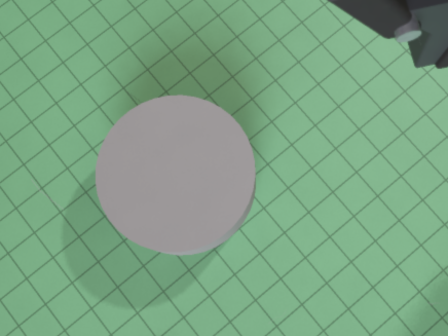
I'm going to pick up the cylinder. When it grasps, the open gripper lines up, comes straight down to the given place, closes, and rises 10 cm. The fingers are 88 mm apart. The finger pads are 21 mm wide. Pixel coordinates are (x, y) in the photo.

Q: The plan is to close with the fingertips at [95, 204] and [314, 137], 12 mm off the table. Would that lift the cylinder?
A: Yes.
